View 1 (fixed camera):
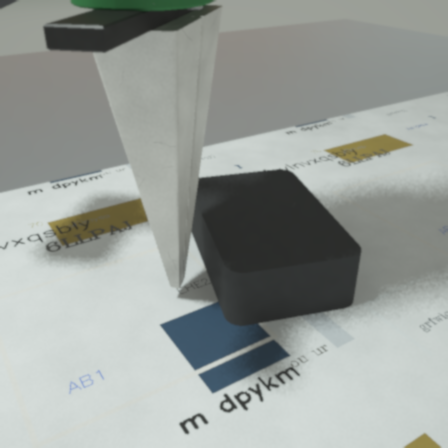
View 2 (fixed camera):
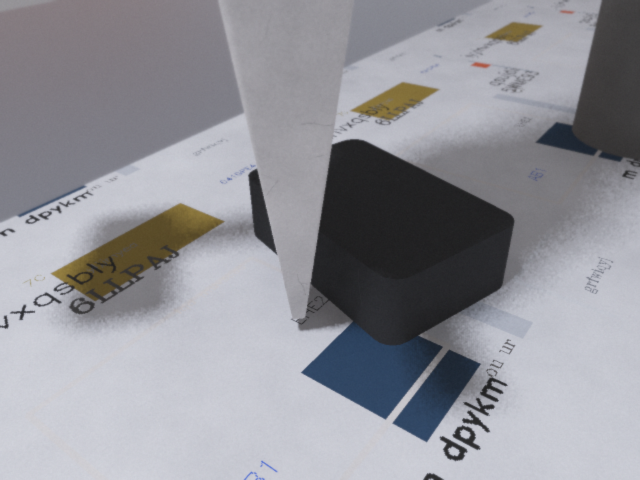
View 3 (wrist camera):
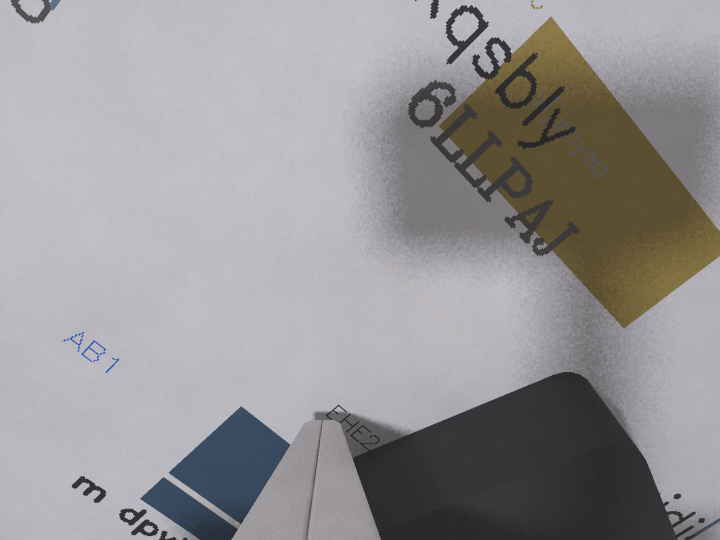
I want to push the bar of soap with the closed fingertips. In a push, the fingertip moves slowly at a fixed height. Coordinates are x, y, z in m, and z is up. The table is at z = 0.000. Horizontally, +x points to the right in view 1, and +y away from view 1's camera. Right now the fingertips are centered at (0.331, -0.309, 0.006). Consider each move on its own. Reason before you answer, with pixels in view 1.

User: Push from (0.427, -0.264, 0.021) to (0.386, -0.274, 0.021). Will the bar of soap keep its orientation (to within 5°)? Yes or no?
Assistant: Center of mass: (263, 235)
Path: (368, 209) to (290, 219)
Looking along the push, its line passes 0.001 m right of the center of mass.
That leaves almost no lever to turn it.
Answer: Yes

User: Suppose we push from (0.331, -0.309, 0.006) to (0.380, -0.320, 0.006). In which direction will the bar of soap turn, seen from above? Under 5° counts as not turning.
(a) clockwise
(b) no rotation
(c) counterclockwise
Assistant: Center of mass: (263, 235)
Path: (177, 284) to (286, 299)
Looking along the push, its line passes 0.038 m right of the center of mass.
Pushing on the right turns it counterclockwise.
Answer: c

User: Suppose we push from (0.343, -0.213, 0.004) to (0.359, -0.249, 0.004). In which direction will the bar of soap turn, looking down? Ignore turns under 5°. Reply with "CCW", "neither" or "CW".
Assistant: Center of mass: (263, 235)
Path: (209, 193) to (235, 222)
The line of the push goes through the center of mass.
That leaves almost no lever to turn it.
Answer: neither

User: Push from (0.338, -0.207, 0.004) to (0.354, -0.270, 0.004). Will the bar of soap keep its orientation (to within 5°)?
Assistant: Center of mass: (263, 235)
Path: (201, 189) to (226, 242)
Looking along the push, its line passes 0.015 m right of the center of mass.
Pushing on the right turns it counterclockwise.
Answer: No

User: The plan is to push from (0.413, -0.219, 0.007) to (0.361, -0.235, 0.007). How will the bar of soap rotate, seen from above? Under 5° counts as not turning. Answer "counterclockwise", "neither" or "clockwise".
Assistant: Center of mass: (263, 235)
Path: (323, 193) to (238, 206)
Looking along the push, its line passes 0.046 m right of the center of mass.
Pushing on the right turns it counterclockwise.
Answer: counterclockwise

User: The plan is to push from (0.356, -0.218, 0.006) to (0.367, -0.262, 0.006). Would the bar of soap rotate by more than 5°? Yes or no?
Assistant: Center of mass: (263, 235)
Path: (230, 194) to (252, 231)
The line of the push goes through the center of mass.
That leaves almost no lever to turn it.
Answer: No

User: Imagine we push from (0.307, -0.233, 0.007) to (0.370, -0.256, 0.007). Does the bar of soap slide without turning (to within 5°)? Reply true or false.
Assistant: Center of mass: (263, 235)
Path: (146, 205) to (257, 225)
Looking along the push, its line passes 0.021 m left of the center of mass.
Pushing on the left turns it clockwise.
Answer: false

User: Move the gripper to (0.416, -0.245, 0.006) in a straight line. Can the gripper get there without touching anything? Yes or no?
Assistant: Path of the gripper's tip: (177, 284) to (336, 216)
Height above the table: 0.006 m to 0.006 m
After 0.010 m, a finger hits the bar of soap at (208, 228).
Answer: No
